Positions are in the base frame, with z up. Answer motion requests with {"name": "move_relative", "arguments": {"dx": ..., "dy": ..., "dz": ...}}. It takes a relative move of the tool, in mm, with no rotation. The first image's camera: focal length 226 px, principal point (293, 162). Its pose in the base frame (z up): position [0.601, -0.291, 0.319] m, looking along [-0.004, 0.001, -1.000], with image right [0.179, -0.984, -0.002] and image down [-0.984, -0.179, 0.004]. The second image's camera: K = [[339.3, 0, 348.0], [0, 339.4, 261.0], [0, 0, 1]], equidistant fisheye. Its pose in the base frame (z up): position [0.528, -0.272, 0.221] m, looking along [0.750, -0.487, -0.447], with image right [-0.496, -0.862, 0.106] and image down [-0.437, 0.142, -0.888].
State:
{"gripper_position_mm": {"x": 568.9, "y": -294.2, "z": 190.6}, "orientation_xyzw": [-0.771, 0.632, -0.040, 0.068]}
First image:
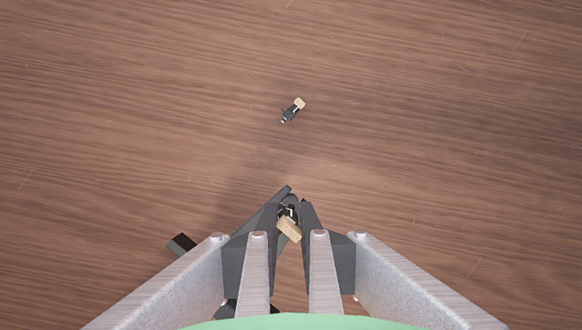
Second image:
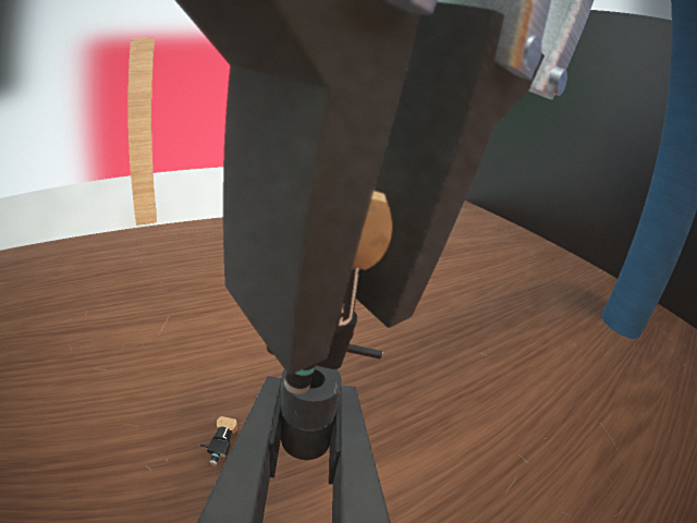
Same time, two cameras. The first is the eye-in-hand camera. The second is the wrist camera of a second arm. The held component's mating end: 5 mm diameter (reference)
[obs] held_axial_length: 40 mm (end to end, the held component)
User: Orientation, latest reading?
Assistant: [-0.771, 0.632, -0.040, 0.068]
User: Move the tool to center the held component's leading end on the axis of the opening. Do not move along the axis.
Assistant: {"name": "move_relative", "arguments": {"dx": 1.0, "dy": -3.7, "dz": -0.1}}
